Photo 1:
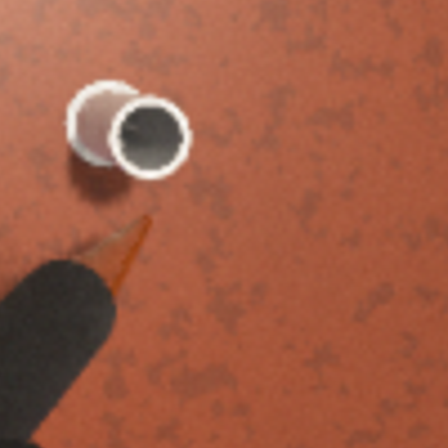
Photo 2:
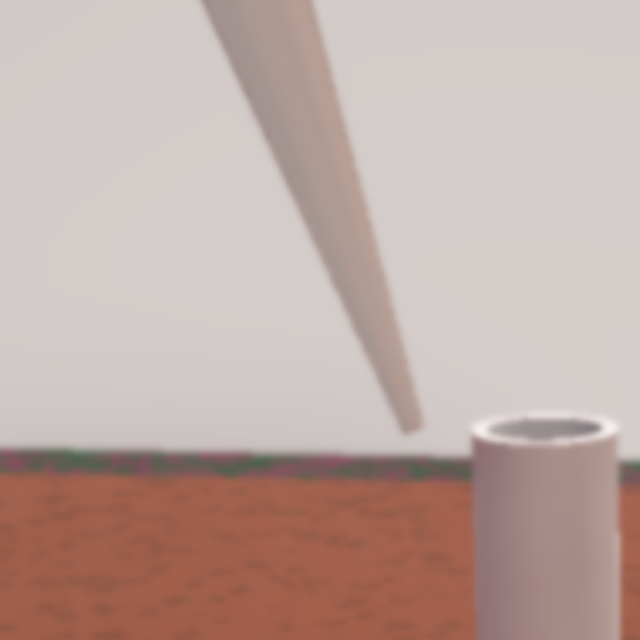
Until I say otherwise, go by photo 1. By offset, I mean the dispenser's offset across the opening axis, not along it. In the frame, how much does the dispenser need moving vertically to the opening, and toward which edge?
14 mm, toward the top edge
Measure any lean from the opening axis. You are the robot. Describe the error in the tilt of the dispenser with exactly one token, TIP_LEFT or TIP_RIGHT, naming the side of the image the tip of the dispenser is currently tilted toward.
TIP_RIGHT
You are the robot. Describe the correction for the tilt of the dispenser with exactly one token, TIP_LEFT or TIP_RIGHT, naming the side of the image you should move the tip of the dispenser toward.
TIP_LEFT
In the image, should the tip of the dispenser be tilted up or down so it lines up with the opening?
down
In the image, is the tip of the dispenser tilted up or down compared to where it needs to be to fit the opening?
up
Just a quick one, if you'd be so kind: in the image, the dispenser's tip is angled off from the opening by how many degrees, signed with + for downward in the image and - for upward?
-8°
